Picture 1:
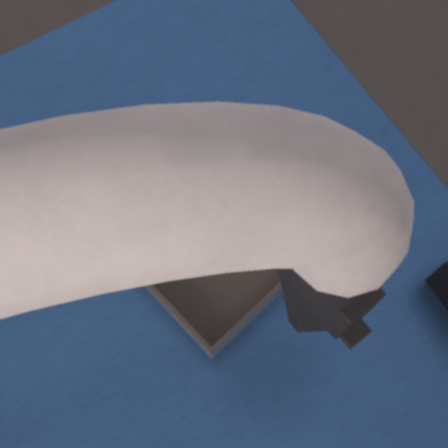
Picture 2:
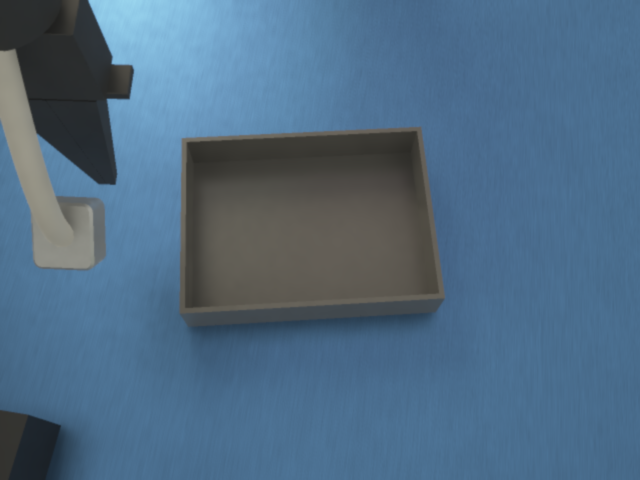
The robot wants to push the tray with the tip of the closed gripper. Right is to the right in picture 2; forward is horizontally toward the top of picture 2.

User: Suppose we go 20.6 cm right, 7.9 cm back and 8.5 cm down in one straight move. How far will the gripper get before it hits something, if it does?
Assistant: About 19.4 cm
